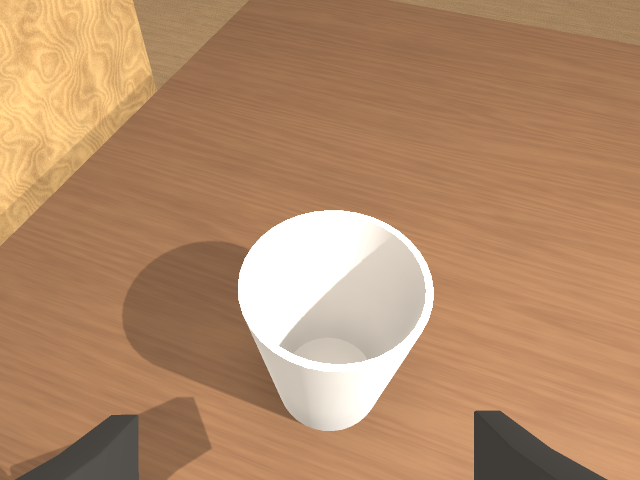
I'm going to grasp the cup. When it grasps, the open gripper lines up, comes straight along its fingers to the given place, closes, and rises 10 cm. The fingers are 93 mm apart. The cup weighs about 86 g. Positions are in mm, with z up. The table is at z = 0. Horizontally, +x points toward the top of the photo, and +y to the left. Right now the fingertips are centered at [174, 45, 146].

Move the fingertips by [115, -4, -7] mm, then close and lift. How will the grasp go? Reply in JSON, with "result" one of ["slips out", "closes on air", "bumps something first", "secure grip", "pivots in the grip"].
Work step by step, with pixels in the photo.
Open fingertips: [213, 182] and [426, 182]
Their height above the table: 139 mm
Way in: clear.
Between the pads: nothing. They close 35 mm short of it.
Answer: {"result": "closes on air"}
